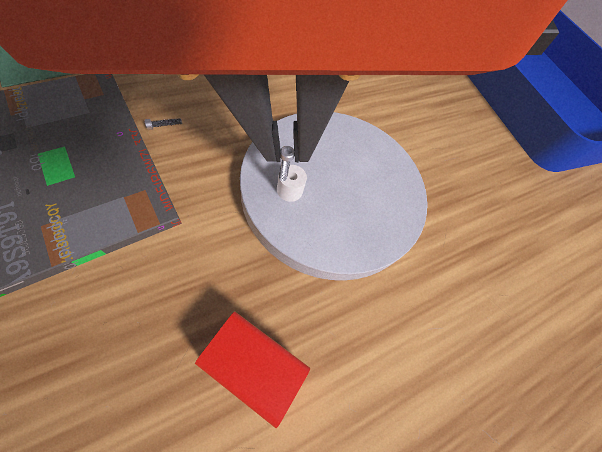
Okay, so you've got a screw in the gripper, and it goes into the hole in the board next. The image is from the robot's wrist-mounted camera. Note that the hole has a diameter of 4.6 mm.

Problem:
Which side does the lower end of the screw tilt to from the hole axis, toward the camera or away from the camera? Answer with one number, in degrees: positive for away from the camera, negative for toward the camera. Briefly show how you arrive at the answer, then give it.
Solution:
If it were straight, the screw would be seen about 36° from end-on
It's seen about 34° from end-on
Its top leans 36 - 34 = 2° toward the camera, so its lower end points away from the camera
So: +2
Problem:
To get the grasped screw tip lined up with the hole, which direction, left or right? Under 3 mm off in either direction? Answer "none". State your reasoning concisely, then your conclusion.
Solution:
Lower end at [282, 178], hole at [292, 176]
Gap along the axis ≈ 1.6 mm
Pushed straight in, it lands at [282, 180]
Its miss has a component of 9.4 px left
Scale that way ≈ 2.05 px/mm
Offset = 9.4 / 2.05 = 4.6 mm
So: Right
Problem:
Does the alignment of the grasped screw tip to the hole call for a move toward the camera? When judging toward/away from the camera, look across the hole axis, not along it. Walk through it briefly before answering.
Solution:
Lower end at [282, 178], hole at [292, 176]
Gap along the axis ≈ 1.6 mm
Pushed straight in, it lands at [282, 180]
Its miss has a component of 5.9 px toward the camera
Scale that way ≈ 1.68 px/mm
Offset = 5.9 / 1.68 = 3.5 mm
So: No
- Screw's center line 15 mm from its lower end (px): [286, 158]
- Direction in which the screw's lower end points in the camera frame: [-0.16, 0.42, 0.89]
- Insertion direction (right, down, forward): [-0.15, 0.44, 0.89]
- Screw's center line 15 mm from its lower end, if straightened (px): [286, 157]
